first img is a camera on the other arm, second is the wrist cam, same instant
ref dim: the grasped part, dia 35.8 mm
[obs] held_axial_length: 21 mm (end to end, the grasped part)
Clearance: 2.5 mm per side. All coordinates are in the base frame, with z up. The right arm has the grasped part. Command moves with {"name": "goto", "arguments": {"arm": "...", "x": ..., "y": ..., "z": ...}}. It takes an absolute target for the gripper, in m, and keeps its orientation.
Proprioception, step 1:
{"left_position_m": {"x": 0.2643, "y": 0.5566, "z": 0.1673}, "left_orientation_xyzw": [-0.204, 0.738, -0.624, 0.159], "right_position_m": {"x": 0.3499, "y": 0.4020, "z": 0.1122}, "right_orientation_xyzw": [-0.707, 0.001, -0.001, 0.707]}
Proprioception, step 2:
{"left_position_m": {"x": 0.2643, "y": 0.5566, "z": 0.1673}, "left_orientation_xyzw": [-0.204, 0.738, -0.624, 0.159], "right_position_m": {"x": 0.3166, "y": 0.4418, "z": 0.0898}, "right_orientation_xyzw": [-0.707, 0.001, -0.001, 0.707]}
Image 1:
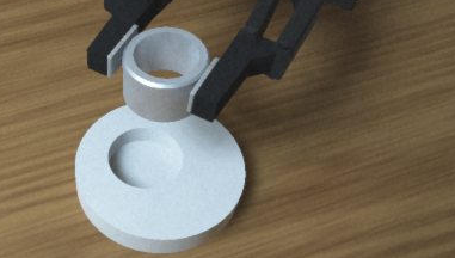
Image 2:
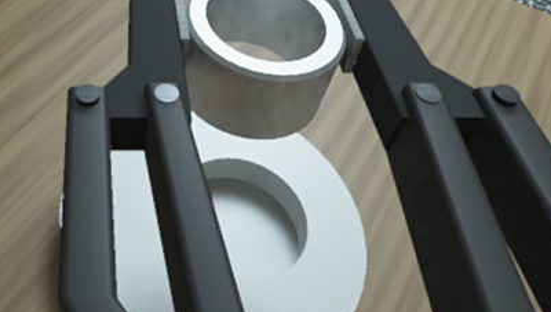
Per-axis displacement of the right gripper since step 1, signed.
{"x": -0.0333, "y": 0.0398, "z": -0.0224}
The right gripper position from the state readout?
{"x": 0.3166, "y": 0.4418, "z": 0.0898}
